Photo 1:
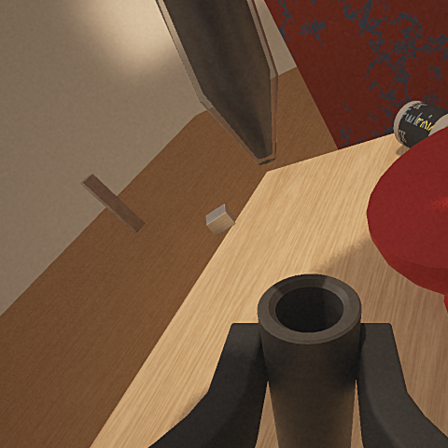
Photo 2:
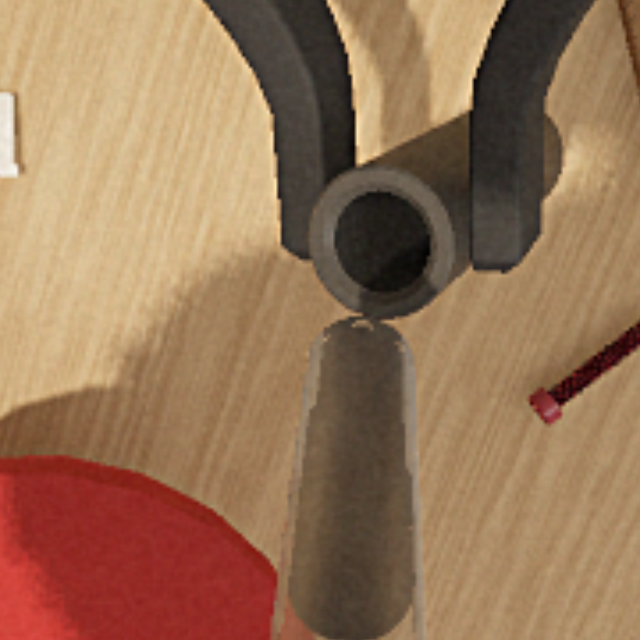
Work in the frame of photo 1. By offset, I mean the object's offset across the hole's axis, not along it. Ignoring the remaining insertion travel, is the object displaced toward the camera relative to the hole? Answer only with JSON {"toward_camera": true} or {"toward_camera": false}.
{"toward_camera": false}
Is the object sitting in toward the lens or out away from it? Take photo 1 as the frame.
out
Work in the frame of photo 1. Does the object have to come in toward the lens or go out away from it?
in
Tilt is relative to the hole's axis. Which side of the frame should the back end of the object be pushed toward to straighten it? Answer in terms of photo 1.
Right
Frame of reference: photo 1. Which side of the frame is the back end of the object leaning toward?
Left
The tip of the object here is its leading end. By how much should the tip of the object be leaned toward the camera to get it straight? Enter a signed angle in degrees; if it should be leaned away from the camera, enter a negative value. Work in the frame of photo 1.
-8°
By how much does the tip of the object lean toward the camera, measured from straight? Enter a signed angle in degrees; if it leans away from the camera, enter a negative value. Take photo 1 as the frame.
8°
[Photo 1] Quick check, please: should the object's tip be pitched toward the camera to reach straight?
No
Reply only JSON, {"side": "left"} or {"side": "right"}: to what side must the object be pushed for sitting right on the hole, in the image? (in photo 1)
{"side": "right"}
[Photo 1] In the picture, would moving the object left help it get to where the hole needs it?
No
